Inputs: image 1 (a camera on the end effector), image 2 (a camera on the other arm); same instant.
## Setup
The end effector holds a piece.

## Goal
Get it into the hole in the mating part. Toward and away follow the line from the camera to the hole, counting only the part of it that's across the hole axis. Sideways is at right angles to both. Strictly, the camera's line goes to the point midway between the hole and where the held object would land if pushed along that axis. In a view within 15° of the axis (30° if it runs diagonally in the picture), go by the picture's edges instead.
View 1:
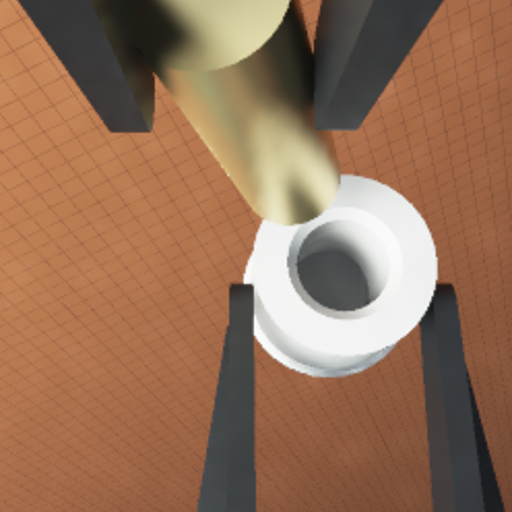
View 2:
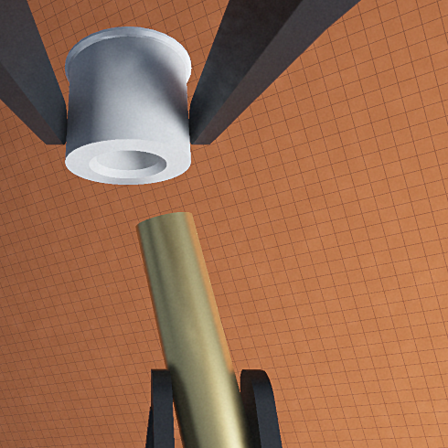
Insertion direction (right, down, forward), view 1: [-0.01, 0.23, 0.97]
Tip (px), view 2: [163, 221]
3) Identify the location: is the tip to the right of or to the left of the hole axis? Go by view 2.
Right
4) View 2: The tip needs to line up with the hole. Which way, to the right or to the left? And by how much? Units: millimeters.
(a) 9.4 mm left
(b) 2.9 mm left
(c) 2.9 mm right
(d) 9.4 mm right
a
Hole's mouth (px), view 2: [127, 165]
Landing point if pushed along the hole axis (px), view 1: [286, 199]
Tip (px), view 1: [290, 176]
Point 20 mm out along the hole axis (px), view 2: [127, 242]
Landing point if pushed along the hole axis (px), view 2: [162, 179]
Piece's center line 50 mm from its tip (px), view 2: [212, 422]
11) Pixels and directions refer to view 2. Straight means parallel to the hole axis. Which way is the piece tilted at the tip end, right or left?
Left
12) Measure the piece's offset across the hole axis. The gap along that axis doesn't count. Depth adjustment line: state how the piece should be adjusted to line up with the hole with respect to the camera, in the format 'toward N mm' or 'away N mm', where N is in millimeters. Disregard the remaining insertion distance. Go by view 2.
toward 12.1 mm
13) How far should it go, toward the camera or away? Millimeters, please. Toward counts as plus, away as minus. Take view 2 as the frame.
+12.1 mm
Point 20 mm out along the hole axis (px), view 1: [362, 233]
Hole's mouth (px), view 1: [344, 262]
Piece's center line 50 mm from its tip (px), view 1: [224, 33]
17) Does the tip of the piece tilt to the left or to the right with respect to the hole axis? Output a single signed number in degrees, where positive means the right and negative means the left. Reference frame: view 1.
10
